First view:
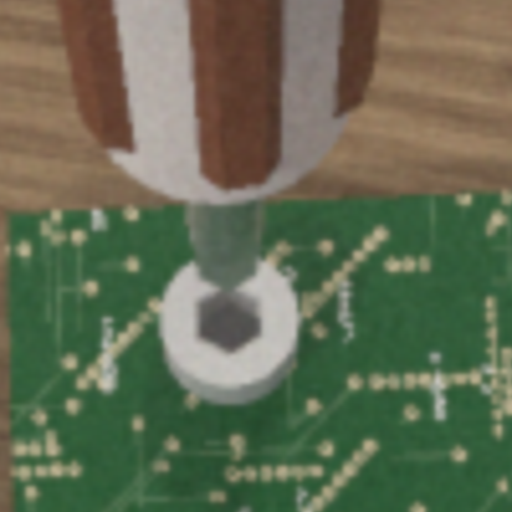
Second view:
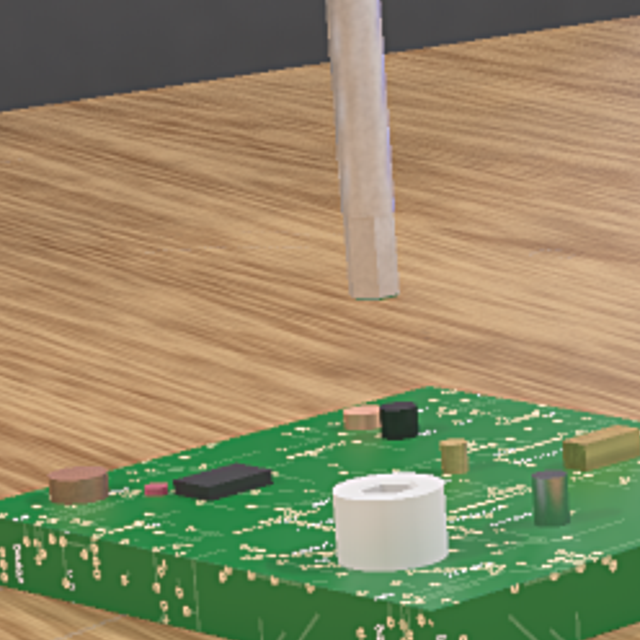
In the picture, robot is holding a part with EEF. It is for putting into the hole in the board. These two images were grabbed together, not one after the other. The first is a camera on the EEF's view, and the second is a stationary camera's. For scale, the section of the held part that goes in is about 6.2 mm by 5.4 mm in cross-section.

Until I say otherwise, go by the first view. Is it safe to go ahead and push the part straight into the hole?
Yes. It's lined up and straight, so push it straight in.
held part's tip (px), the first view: (226, 259)
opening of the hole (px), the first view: (229, 318)
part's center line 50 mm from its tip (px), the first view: (218, 84)
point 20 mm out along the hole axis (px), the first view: (227, 266)
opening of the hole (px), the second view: (387, 486)
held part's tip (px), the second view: (374, 296)
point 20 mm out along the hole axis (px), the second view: (375, 319)
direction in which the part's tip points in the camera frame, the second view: [0.07, 0.98, 0.21]
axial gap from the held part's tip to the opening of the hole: 23 mm
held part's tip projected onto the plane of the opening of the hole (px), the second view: (388, 486)
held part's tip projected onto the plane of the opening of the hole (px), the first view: (229, 319)
